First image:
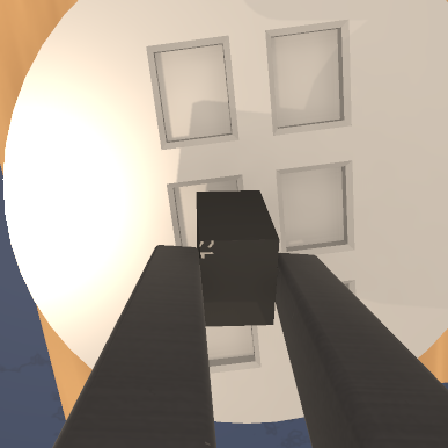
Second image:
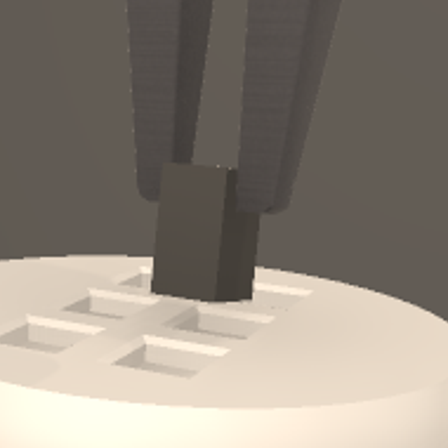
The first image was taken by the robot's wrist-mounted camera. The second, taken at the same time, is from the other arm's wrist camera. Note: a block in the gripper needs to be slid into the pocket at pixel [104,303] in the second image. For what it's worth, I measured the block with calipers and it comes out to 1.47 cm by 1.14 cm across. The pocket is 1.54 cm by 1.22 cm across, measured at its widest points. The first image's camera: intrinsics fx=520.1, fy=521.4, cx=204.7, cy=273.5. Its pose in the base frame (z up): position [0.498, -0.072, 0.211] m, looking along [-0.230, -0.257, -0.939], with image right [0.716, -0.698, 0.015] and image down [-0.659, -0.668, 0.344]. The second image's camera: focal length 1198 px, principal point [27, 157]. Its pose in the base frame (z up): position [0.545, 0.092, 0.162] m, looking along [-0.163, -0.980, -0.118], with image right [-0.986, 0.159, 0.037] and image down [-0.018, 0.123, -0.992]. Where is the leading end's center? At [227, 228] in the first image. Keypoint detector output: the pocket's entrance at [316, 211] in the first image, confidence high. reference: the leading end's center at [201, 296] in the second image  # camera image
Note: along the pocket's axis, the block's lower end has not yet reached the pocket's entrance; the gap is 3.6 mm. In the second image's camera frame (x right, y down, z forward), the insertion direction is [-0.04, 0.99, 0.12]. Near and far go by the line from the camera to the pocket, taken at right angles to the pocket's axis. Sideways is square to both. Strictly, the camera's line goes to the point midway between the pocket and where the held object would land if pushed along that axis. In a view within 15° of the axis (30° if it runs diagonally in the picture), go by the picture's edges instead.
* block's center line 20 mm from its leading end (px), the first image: [237, 280]
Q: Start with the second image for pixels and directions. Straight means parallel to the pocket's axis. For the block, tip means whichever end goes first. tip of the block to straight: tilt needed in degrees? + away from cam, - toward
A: +7.7°
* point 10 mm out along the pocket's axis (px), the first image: [328, 224]
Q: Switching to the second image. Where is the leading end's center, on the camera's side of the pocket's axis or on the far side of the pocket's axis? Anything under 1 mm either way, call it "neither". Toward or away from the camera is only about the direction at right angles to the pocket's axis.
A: camera's side
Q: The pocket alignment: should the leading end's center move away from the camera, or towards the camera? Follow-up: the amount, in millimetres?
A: away, 6.2 mm
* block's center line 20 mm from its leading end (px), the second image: [213, 175]
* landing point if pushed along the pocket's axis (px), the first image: [226, 223]
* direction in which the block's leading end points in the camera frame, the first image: [-0.04, -0.47, 0.88]
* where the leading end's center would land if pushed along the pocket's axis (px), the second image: [200, 318]
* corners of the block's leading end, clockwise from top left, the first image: [196, 191], [259, 190], [256, 263], [197, 264]
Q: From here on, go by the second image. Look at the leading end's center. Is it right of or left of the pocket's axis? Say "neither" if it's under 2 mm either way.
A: right
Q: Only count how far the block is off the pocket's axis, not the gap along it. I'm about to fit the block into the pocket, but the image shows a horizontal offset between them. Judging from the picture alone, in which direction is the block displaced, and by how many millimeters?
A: Right, 16.2 mm.
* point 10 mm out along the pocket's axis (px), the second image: [106, 245]
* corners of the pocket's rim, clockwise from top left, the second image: [52, 306], [91, 289], [154, 299], [118, 317]
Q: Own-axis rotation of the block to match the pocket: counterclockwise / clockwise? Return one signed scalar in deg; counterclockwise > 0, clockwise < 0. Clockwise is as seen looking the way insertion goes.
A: 6.5
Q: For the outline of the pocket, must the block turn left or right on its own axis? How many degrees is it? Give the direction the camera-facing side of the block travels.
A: right, 6.5°
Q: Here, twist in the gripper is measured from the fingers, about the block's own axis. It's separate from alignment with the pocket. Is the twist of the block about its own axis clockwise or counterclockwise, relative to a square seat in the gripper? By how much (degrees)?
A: counterclockwise, 5.4°
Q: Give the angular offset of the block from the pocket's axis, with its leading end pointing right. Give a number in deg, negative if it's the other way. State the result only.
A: -2.6
